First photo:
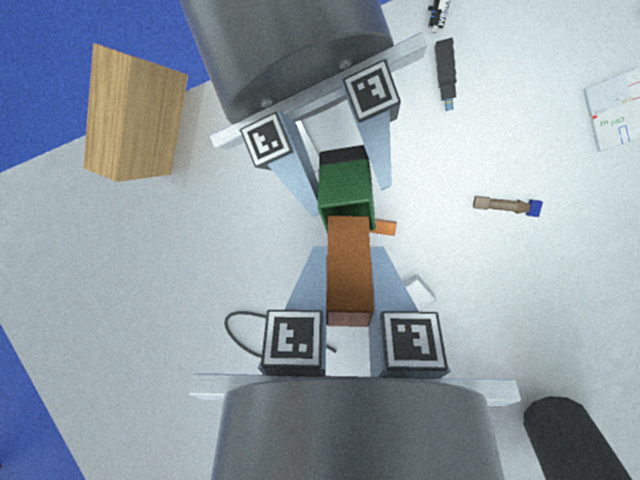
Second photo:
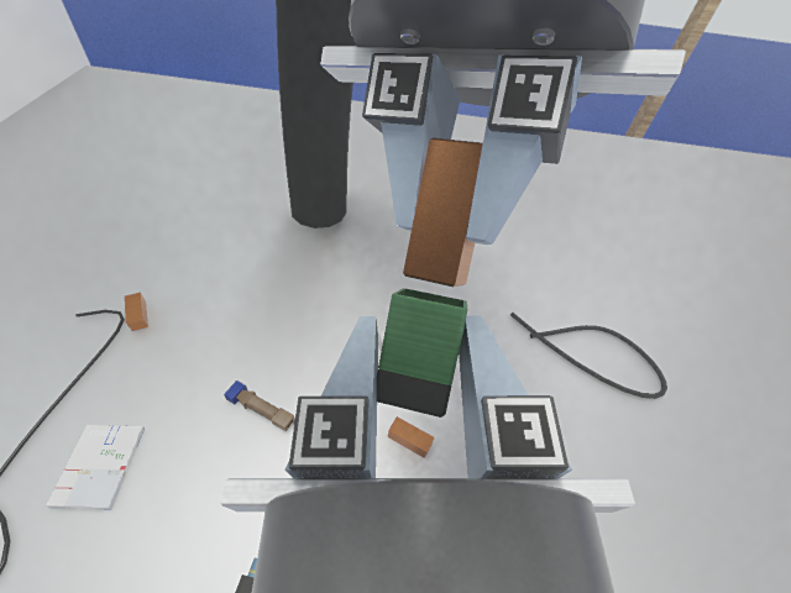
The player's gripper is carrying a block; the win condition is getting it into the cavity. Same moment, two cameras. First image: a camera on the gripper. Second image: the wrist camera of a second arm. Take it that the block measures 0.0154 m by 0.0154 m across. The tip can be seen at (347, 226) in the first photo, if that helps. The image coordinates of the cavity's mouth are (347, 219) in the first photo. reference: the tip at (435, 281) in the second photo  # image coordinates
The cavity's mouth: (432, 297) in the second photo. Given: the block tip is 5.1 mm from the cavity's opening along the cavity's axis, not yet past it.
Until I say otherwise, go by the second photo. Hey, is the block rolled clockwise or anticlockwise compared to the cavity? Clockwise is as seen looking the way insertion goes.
Clockwise
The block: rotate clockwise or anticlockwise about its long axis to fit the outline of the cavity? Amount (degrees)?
11.7° anticlockwise
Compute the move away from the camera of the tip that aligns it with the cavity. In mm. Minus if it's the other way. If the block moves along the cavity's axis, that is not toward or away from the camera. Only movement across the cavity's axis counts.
2
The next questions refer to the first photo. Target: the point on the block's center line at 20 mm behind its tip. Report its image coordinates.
(348, 271)
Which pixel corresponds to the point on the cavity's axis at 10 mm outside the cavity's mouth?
(348, 239)
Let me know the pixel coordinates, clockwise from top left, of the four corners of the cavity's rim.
(320, 208), (368, 202), (373, 229), (329, 234)
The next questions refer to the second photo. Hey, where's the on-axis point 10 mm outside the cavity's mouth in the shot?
(438, 264)
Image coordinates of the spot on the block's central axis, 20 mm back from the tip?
(449, 213)
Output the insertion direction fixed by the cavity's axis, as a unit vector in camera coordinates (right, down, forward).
[-0.18, 0.97, 0.13]
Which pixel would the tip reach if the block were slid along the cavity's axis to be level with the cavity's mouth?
(431, 298)
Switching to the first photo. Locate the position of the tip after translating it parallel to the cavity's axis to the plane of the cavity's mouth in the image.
(347, 216)
